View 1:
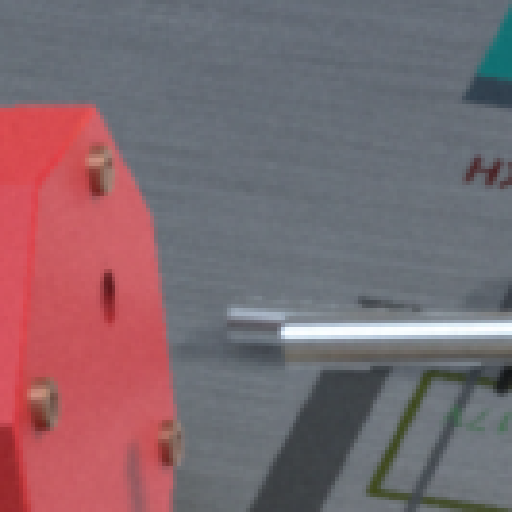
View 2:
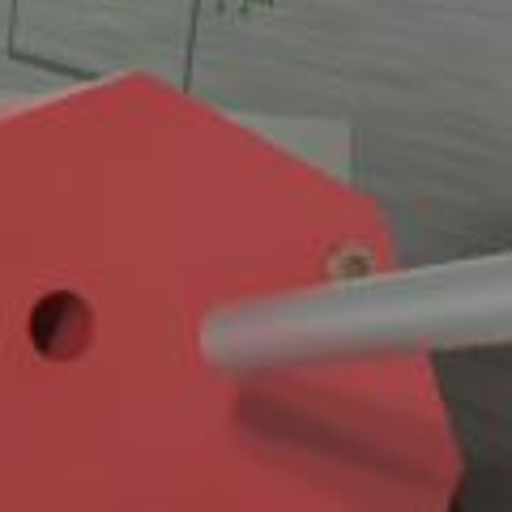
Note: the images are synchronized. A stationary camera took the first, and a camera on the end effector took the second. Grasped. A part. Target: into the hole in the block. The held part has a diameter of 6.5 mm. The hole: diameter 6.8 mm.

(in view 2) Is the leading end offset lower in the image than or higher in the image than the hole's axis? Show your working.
Leading end at [231, 337], hole at [62, 326]
Gap along the axis ≈ 20.1 mm
Pushed straight in, it lands at [125, 341]
Its miss has a component of 17.4 px down in the image
Scale that way ≈ 10.68 px/mm
Offset = 17.4 / 10.68 = 1.6 mm
So: Lower

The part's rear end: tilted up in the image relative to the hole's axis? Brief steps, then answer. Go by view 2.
Leading end at [231, 337]
30 mm back along its center line: [449, 306]
If it were straight, that would be at [428, 331]
The difference has a component of 24.4 px up in the image
At about 13.21 px/mm, that's 24.4 / 13.21 = 1.8 mm
Its rear end leans asin(1.8 / 30) = 3° that way, so its leading end points down in the image
So: Yes

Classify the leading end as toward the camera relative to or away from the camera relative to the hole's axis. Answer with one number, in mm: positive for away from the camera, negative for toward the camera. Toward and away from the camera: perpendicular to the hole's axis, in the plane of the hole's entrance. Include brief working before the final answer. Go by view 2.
View 2: leading end at [231, 337], hole at [62, 326]
View 1: leading end at [286, 341], hole at [109, 297]
Let g be the gap along the axis, d the offset away from view 2's camera, and s the offset downward in view 2
s ≈ 1.6 mm
In view 2 it looks 14.5 mm out along the axis: 0.43 g + 0.9 d - 0.01 s = 14.5
In view 1 it looks 20.4 mm out along the axis: 0.97 g + 0.17 d - 0.16 s = 20.4
Solving: g = 20.2 mm, d = 6.5 mm
So: +6.5

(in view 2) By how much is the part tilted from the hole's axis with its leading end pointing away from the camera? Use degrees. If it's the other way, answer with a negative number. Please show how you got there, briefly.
Leading end at [231, 337]
30 mm back along its center line: [449, 306]
If it were straight, that would be at [428, 331]
The difference has a component of 22.8 px away from the camera
At about 10.82 px/mm, that's 22.8 / 10.82 = 2.1 mm
Its rear end leans asin(2.1 / 30) = 4° that way, so its leading end points toward the camera
So: -4

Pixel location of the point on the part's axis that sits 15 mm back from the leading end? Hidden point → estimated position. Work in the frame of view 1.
[412, 339]

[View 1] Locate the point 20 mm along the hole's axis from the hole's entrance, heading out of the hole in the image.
[277, 294]

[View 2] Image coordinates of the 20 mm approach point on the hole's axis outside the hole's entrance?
[163, 321]

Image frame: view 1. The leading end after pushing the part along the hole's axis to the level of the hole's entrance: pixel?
[117, 344]
